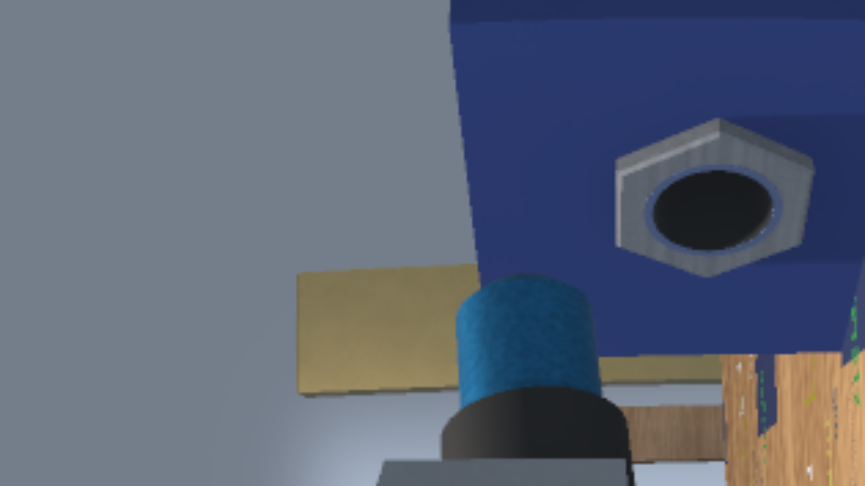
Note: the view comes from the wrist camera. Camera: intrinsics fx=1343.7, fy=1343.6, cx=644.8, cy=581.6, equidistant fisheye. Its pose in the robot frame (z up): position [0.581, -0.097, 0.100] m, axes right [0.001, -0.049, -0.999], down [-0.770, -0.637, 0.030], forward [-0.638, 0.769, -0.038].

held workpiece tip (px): (523, 302)
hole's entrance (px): (713, 211)
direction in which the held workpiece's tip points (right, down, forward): [-0.11, -0.91, 0.40]
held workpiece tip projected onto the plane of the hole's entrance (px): (524, 153)

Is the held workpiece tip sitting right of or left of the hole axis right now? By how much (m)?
left, 0.0184 m

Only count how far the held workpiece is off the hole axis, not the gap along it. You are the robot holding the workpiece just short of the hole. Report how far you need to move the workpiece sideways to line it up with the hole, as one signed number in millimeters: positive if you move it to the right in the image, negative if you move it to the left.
+18.4 mm

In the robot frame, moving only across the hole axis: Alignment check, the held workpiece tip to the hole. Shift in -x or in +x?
-x

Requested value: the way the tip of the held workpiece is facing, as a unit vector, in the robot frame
[0.44, 0.89, 0.07]

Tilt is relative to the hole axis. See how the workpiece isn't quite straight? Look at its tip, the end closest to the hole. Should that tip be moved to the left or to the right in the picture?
Right

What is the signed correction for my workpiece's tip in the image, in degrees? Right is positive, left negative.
4°

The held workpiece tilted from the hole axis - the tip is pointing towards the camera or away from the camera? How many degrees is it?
towards, 2°

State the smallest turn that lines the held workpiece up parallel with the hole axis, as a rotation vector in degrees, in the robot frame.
[-4, 2, 2]

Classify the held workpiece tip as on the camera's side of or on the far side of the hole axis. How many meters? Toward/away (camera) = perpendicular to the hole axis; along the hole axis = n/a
camera's side, 0.0099 m

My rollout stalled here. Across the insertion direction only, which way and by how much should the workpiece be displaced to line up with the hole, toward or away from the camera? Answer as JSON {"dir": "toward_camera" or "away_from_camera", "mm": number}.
{"dir": "away_from_camera", "mm": 9.9}
